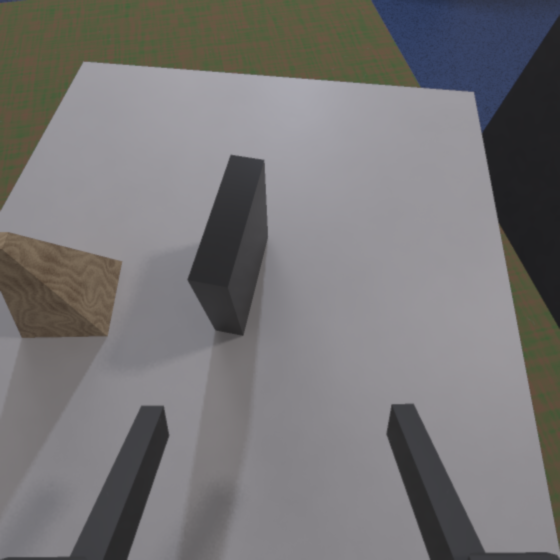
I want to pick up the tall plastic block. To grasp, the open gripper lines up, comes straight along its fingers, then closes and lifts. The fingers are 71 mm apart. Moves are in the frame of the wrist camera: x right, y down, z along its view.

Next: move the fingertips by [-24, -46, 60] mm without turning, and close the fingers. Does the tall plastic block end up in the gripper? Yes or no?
Yes

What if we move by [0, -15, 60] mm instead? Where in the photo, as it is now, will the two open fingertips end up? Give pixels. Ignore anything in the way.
[206, 339] and [350, 338]

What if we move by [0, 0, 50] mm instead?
[202, 375] and [354, 374]
